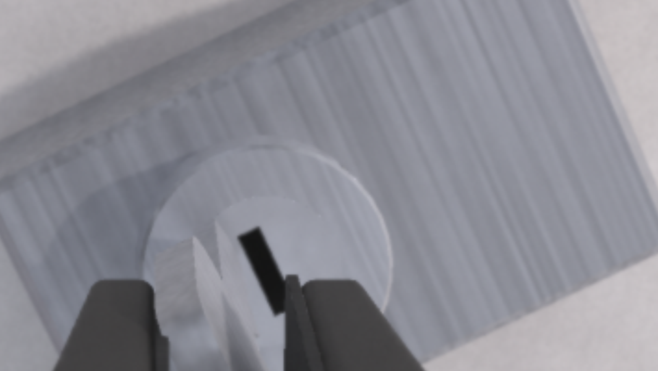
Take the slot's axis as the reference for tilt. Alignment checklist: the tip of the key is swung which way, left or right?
right

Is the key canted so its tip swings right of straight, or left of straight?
Right

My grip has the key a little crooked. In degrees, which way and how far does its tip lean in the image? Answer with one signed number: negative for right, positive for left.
-3°

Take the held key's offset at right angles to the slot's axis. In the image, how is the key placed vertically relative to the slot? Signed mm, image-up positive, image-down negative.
+2.1 mm

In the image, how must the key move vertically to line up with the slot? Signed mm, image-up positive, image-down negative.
-2.1 mm

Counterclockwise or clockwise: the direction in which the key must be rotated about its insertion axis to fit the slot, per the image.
clockwise

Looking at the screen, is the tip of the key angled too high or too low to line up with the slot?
Too high

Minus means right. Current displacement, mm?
4.3 mm

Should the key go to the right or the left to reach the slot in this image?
The right
